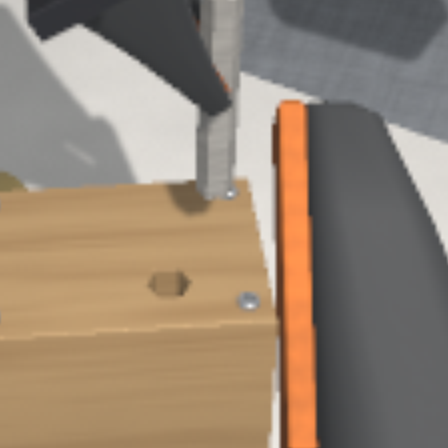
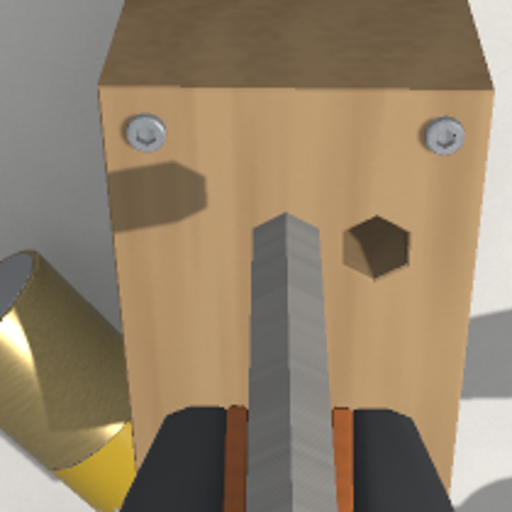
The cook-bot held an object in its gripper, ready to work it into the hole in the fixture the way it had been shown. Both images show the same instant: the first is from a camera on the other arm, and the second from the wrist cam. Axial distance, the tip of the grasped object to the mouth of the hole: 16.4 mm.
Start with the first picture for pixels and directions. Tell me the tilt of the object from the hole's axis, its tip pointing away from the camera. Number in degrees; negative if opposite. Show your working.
If it were straight, the object would be seen about 49° from end-on
It's seen about 48° from end-on
Its back end leans 49 - 48 = 1° towards the camera, so its tip points away from the camera
Answer: 1
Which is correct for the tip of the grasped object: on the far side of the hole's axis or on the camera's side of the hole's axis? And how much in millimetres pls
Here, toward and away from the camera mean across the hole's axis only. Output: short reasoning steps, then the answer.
The first picture: tip at (214, 187), hole at (168, 282)
The second picture: tip at (285, 244), hole at (375, 249)
Let g be the gap along the axis, d the offset away from the first picture's camera, and s the offset to the right in the first picture
s ≈ 9.5 mm
In the first picture it looks 20.3 mm out along the axis: 0.72 g + 0.7 d - 0.01 s = 20.3
In the second picture it looks -9.8 mm across the axis (right is positive): -0.97 d + 0.24 s = -9.8
Solving: g = 16.2 mm, d = 12.5 mm
Answer: far side, 12.5 mm
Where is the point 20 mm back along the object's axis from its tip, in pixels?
(217, 116)
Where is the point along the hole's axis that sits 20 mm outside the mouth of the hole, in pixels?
(169, 213)
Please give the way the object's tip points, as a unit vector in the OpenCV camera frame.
[-0.01, 0.81, 0.58]
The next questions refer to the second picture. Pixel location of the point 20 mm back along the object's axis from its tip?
(287, 351)
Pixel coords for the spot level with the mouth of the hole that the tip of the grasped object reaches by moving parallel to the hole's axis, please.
(287, 172)
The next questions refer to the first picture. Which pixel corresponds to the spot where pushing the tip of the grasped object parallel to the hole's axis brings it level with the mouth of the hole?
(212, 244)
